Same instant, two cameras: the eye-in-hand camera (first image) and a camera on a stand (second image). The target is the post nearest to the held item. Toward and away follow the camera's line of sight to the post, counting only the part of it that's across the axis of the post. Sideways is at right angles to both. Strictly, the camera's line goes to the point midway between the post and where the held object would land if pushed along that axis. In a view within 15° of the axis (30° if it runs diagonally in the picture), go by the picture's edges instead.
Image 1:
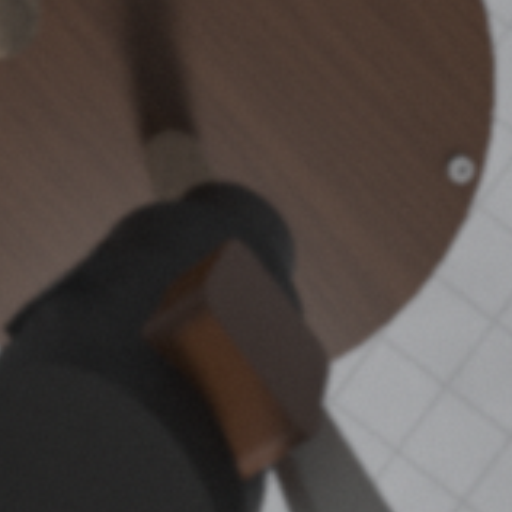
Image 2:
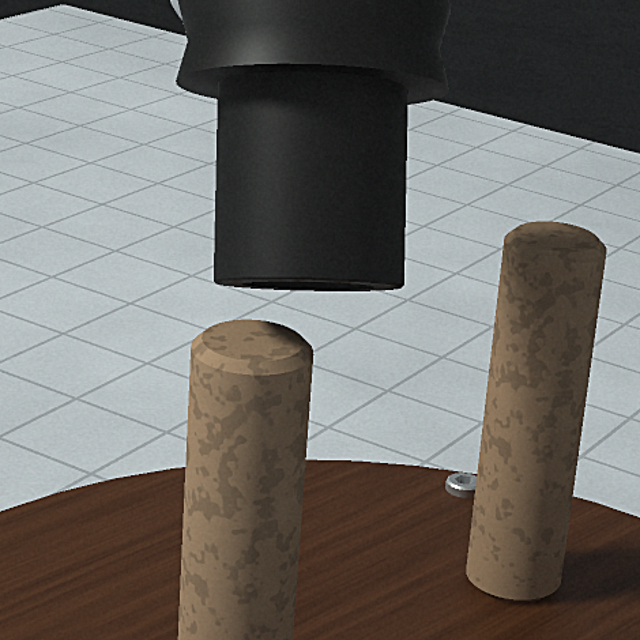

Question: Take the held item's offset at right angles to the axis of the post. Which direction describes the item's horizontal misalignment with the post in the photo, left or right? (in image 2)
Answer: Right

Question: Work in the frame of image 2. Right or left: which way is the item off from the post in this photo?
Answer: It's off to the right.

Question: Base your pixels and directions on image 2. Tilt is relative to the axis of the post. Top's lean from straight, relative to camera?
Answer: 26° away from the camera.

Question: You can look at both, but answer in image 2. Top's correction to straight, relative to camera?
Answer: 26° toward the camera.

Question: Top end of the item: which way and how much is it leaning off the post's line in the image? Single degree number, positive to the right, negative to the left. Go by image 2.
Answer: -2°

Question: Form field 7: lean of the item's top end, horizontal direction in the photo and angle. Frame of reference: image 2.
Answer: Left, 2°

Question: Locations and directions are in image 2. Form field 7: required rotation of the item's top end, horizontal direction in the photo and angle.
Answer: Right, 2°
